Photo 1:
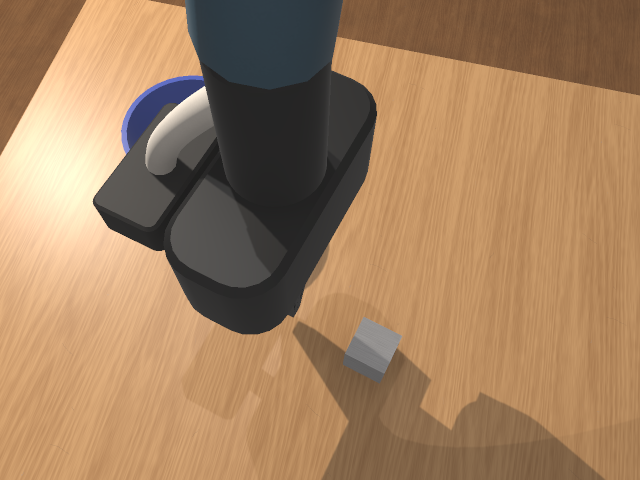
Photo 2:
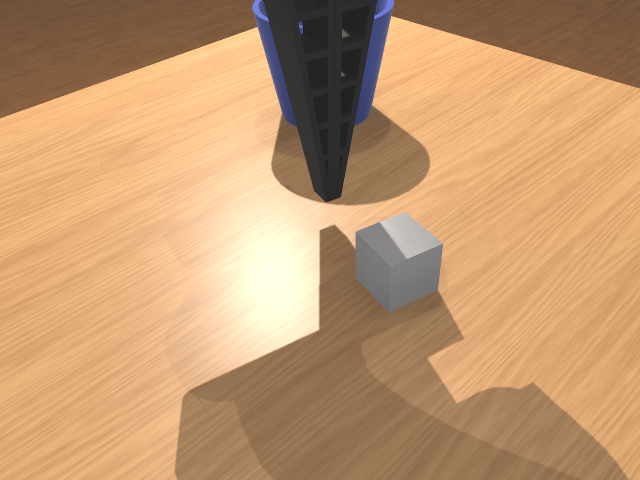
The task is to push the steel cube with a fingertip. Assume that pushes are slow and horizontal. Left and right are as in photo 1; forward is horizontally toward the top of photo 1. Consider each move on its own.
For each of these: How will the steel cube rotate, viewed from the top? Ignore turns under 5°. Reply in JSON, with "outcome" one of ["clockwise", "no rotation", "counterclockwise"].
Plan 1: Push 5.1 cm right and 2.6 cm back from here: {"outcome": "no rotation"}
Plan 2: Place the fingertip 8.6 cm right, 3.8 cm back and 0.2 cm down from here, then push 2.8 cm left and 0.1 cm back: {"outcome": "clockwise"}
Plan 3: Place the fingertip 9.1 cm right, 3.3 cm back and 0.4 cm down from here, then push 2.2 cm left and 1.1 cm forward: {"outcome": "counterclockwise"}
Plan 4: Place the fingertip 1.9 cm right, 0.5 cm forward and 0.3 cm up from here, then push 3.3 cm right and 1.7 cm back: {"outcome": "clockwise"}
